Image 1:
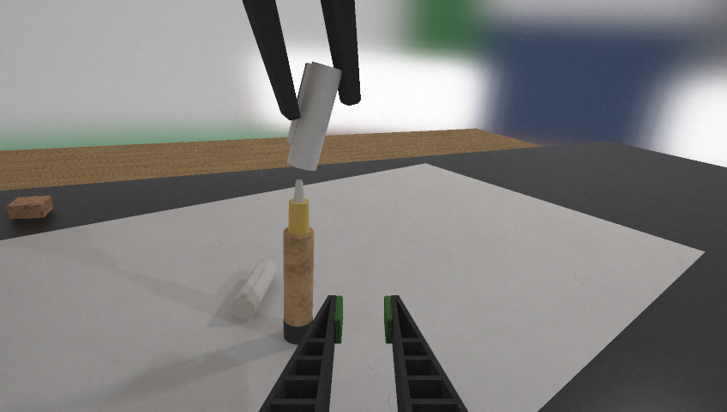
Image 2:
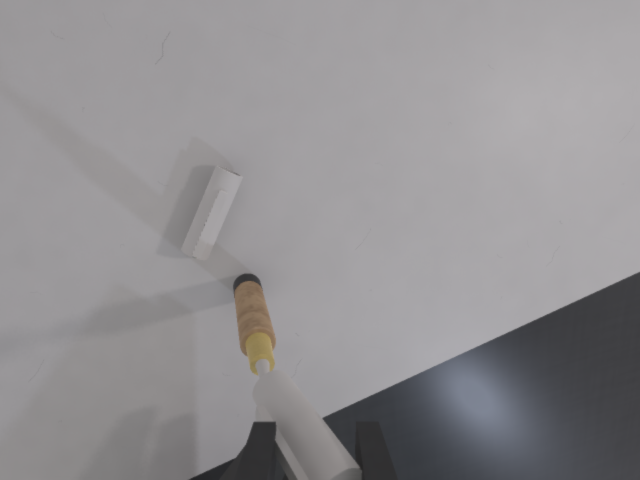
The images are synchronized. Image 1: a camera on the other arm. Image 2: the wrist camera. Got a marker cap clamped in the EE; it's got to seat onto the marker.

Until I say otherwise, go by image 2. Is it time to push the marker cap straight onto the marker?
Not yet. Tilt the marker cap's back end 14.2° to the left, pivoting on its leading end. Move the marker cap 2 mm to the left and 1 mm away from the viewer. Then guide it straight on.
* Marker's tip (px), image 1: (299, 180)
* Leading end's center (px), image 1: (301, 166)
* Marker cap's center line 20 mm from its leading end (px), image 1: (312, 124)
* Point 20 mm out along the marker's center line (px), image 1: (299, 137)
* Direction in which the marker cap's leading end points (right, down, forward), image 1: [-0.28, 0.93, 0.24]
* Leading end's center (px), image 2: (271, 388)
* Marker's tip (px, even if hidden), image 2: (265, 381)
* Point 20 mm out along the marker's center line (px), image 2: (273, 420)
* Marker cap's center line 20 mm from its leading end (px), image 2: (296, 425)
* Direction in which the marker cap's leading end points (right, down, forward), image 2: [-0.47, -0.24, 0.85]
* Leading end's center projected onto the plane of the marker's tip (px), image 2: (269, 377)
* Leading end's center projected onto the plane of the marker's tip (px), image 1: (301, 179)
